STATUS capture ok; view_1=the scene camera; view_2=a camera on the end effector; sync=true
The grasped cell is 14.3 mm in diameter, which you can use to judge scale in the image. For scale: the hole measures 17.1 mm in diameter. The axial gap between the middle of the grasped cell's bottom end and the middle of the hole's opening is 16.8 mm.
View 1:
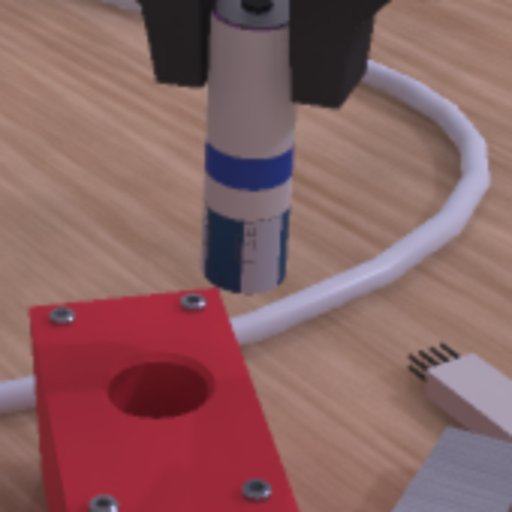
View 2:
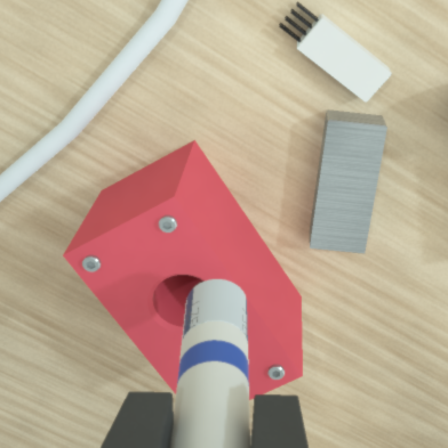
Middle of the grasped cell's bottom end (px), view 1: (243, 271)
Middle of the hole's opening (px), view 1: (157, 384)
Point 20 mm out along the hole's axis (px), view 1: (152, 282)
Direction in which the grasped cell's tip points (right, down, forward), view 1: [0.02, 0.90, 0.43]
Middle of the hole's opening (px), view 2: (183, 304)
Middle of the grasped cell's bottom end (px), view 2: (216, 303)
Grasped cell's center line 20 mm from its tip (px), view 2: (214, 365)
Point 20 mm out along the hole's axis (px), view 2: (170, 356)
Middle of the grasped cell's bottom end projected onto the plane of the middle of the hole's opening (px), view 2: (223, 262)
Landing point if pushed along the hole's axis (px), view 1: (245, 355)
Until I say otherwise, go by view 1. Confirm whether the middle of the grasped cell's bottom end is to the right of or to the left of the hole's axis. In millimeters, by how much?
15.1 mm right
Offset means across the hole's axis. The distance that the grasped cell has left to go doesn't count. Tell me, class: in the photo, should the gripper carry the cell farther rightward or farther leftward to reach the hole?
It should carry it farther leftward.
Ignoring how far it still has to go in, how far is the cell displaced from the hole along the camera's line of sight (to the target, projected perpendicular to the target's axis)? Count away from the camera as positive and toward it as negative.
+8.3 mm
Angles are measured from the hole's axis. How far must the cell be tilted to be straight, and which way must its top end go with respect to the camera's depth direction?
3 degrees, top end away from the camera
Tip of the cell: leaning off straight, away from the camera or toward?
Away
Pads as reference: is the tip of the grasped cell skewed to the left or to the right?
Left
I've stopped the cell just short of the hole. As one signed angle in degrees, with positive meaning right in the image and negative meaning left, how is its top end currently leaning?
4°
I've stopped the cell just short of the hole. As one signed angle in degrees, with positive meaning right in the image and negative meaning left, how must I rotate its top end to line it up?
-4°
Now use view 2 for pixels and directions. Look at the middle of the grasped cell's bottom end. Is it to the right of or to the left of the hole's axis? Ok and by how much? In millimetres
8.0 mm right
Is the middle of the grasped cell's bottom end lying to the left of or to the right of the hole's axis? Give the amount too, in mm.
8.0 mm right
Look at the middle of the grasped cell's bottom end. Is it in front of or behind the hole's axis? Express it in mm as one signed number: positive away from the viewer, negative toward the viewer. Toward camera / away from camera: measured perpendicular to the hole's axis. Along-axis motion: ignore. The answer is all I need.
-15.2
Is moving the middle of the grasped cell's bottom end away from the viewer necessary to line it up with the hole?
Yes
